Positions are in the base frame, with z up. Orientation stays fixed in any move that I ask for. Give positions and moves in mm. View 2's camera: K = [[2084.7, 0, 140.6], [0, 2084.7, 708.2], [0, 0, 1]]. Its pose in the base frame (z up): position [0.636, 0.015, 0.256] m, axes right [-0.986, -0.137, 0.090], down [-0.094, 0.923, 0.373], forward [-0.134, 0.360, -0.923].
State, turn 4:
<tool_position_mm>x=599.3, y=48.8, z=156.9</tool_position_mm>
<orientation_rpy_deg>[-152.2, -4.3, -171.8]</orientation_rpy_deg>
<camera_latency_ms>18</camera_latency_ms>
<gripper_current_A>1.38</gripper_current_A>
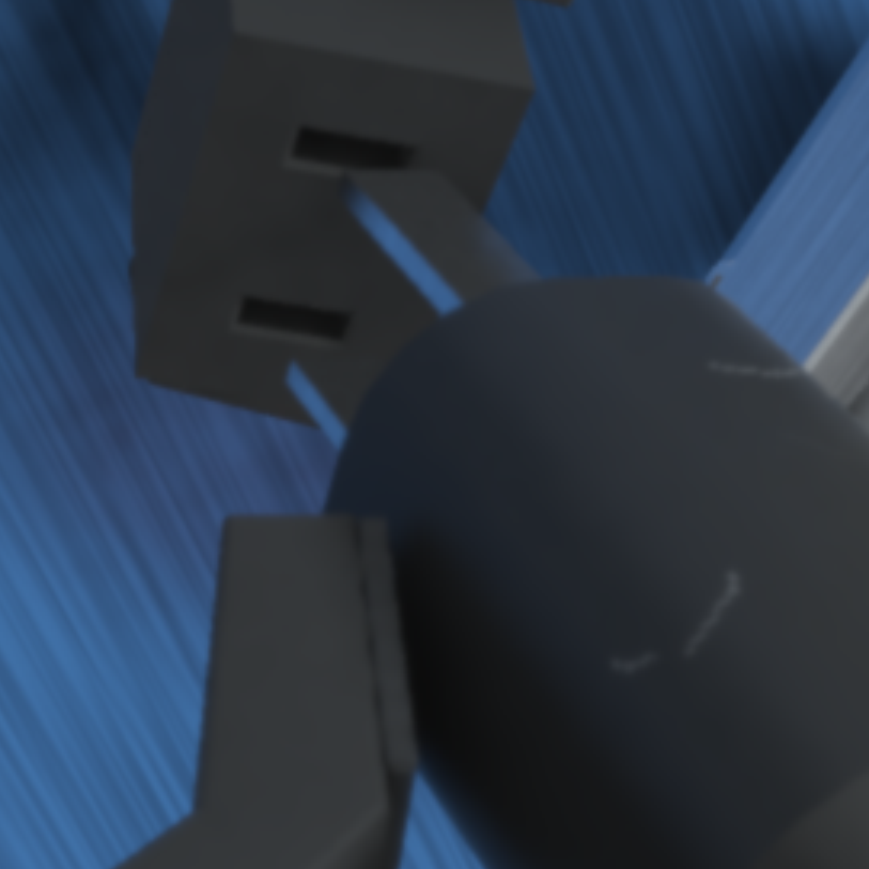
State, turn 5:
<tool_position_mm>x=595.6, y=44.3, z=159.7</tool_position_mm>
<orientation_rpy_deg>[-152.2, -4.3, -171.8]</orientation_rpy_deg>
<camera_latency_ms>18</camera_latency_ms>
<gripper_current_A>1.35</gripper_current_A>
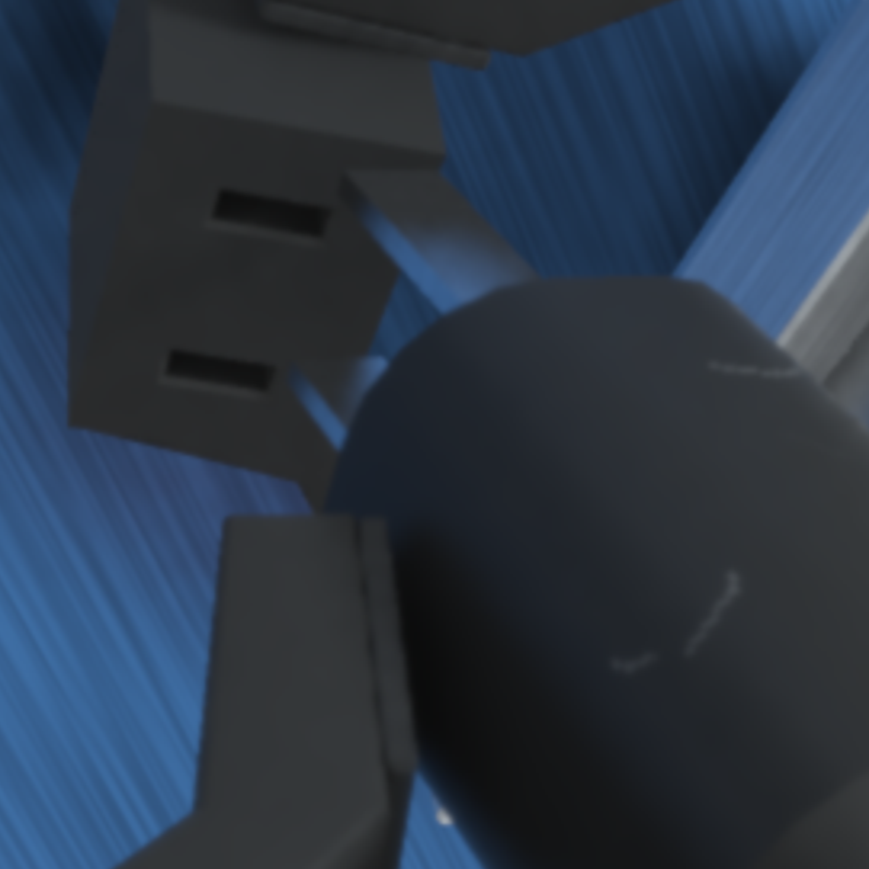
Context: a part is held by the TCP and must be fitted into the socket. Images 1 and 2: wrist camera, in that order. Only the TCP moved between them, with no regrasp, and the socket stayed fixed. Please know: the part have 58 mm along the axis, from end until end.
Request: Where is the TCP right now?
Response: x=595.6, y=44.3, z=159.7
